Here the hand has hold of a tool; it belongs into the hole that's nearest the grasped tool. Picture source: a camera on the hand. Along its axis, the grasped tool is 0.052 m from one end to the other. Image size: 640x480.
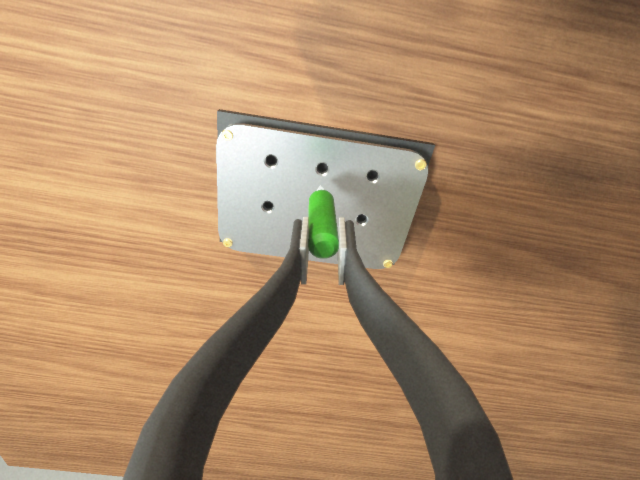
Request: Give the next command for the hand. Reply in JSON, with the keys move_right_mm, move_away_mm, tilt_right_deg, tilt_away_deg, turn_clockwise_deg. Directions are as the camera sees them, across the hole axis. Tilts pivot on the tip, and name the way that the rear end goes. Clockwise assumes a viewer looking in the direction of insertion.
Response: {"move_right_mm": 0.5, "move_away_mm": -4.5, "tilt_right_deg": -2, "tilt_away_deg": 0, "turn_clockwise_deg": 0}
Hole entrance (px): (322, 168)
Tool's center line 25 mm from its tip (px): (321, 211)
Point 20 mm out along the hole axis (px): (321, 185)
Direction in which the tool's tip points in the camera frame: [-0.02, -0.55, 0.83]
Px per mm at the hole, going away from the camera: 1.9
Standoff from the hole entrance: 1.1 cm
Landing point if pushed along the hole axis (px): (321, 177)
